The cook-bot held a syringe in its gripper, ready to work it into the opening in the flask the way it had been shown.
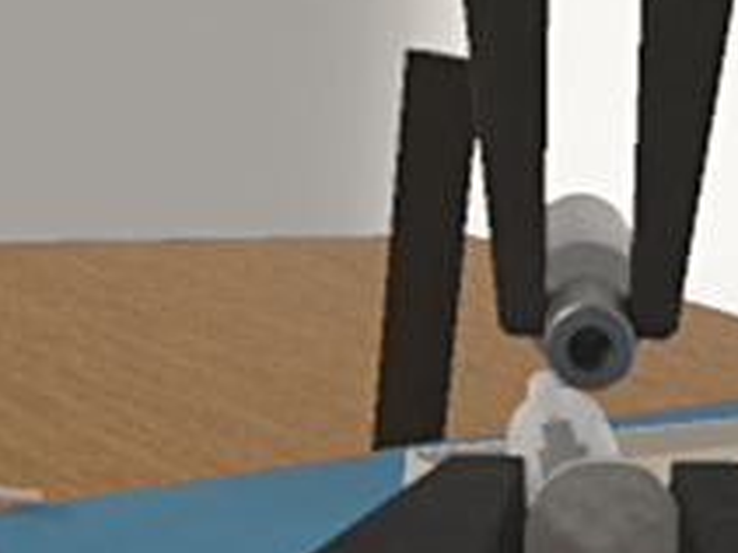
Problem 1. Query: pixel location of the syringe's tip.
(545, 388)
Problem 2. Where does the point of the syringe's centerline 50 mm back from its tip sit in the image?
(581, 524)
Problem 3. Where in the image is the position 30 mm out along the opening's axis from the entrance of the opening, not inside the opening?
(595, 406)
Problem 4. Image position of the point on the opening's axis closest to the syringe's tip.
(593, 388)
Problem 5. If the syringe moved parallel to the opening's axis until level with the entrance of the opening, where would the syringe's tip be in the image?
(546, 348)
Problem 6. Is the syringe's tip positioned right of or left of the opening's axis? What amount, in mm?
Left, 6 mm
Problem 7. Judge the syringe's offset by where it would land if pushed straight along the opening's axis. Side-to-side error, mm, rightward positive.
-6 mm
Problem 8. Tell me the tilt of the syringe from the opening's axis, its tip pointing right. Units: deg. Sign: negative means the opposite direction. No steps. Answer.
-4.0
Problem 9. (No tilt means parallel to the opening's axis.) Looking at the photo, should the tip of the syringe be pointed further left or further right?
It should be pointed further right.
